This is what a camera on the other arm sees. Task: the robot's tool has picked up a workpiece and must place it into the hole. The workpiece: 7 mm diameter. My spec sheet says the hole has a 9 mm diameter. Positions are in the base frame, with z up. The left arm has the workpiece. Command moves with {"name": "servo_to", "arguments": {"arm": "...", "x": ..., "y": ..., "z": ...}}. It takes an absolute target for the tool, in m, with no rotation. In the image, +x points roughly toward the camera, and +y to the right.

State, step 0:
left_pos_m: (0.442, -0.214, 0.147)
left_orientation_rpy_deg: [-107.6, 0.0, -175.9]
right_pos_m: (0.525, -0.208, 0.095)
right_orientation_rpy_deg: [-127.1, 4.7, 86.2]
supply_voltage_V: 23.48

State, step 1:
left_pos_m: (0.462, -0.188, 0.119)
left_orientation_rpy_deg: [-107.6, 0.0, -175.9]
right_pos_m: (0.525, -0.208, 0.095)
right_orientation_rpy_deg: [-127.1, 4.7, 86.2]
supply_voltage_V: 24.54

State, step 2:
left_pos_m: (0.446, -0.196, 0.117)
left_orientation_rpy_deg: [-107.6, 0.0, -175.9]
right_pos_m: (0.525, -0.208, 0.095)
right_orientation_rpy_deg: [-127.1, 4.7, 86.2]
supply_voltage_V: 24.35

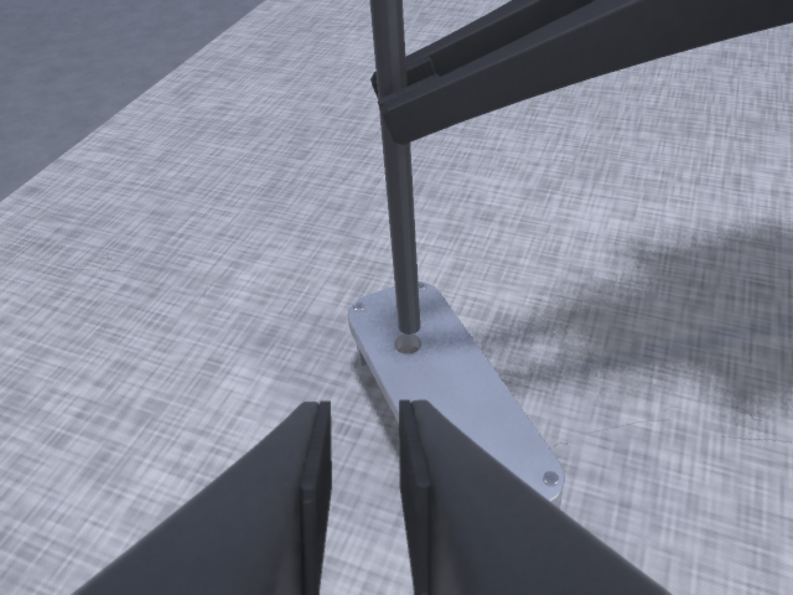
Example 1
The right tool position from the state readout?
(0.525, -0.208, 0.095)
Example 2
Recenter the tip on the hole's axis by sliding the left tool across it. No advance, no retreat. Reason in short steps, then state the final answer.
Now at (0.446, -0.196, 0.117)
Move by (-0.003, -0.001, 0.000)
x: 0.446 - 0.003 = 0.443
y: -0.196 - 0.001 = -0.197
z: 0.117 + 0.000 = 0.117
Answer: {"name": "servo_to", "arguments": {"arm": "left", "x": 0.443, "y": -0.197, "z": 0.117}}
